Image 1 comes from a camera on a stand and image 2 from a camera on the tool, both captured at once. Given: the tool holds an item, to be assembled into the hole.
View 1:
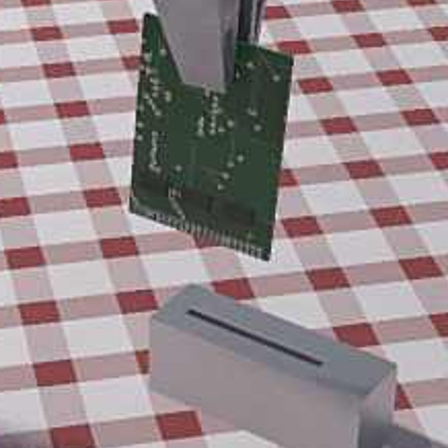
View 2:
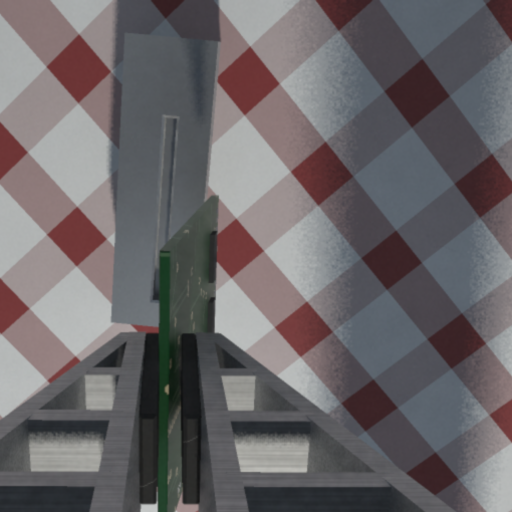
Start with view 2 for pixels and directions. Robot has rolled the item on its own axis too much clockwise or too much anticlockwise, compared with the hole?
anticlockwise
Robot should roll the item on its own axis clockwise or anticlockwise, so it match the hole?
clockwise
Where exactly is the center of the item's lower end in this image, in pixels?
(212, 301)
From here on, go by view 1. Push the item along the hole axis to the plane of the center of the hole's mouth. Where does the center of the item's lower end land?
(196, 348)
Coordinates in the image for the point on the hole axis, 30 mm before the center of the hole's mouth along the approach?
(256, 254)
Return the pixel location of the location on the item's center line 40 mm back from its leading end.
(209, 113)
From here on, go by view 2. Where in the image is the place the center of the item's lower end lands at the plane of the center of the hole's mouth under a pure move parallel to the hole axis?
(217, 259)
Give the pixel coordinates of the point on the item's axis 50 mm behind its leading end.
(177, 372)
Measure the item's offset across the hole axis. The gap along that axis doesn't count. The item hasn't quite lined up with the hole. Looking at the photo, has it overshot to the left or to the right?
It has overshot to the right.
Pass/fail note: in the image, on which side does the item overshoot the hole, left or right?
Right
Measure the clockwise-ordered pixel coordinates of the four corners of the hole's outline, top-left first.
(164, 117), (176, 118), (163, 301), (152, 300)
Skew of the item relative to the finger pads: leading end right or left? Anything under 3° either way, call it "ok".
right
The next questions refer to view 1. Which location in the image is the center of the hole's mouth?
(253, 335)
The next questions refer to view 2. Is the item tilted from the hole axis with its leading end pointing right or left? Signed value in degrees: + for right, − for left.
5
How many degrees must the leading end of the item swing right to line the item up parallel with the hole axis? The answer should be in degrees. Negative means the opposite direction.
-5
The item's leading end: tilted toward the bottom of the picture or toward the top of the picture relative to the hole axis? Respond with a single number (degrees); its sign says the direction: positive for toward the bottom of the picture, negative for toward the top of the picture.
2
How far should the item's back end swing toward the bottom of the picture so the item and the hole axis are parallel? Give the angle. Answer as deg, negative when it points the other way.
2
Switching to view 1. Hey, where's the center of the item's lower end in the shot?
(198, 236)
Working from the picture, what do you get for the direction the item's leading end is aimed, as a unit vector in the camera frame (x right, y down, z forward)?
[-0.07, 0.88, 0.48]
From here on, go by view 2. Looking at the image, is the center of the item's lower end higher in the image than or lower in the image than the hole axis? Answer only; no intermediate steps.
lower
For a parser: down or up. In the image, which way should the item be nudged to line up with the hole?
up
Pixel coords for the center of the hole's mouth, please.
(163, 213)
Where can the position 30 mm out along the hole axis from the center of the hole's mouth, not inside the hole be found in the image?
(152, 236)
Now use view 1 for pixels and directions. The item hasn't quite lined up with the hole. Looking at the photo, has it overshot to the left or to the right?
It has overshot to the left.
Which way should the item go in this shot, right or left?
It should go right.
